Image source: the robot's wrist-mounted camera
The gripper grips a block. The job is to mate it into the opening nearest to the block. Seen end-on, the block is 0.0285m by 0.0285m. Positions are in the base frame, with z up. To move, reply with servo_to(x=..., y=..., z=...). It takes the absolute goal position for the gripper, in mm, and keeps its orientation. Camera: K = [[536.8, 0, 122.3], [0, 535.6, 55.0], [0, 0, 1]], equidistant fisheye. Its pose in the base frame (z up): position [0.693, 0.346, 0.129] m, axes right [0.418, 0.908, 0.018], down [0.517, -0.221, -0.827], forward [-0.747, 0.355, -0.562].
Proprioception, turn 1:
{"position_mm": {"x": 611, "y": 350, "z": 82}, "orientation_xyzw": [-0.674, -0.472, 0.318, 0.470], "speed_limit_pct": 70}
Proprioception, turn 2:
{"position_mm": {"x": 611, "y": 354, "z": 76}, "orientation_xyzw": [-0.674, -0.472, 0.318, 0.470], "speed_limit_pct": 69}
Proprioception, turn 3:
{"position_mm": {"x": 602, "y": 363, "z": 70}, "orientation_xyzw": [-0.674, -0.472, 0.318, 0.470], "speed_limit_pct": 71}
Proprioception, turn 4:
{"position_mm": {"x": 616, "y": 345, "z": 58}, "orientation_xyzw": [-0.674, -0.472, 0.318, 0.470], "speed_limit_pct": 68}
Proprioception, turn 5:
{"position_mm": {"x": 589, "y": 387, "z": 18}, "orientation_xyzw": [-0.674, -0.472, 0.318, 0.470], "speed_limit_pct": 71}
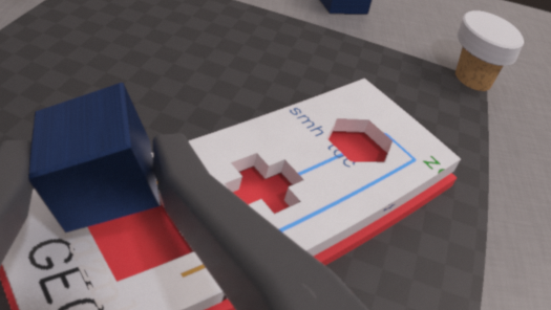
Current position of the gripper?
{"x": 589, "y": 387, "z": 18}
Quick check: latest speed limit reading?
71%
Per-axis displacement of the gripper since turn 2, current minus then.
{"x": -22, "y": 33, "z": -58}
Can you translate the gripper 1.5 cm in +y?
servo_to(x=589, y=402, z=18)
